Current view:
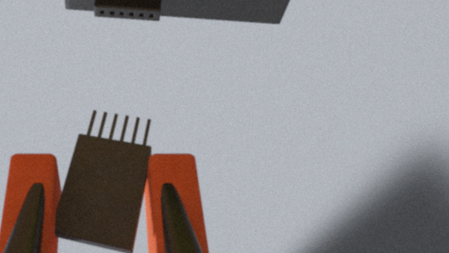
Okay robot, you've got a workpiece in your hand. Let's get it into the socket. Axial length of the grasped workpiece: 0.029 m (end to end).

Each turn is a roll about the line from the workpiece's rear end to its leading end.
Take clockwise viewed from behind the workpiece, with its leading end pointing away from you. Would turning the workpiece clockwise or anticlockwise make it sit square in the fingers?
clockwise

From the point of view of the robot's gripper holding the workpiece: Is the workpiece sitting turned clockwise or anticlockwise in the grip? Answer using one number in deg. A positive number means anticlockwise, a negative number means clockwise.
6

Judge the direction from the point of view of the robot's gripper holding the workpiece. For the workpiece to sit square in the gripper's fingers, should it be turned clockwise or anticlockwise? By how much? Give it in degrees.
clockwise, 6°
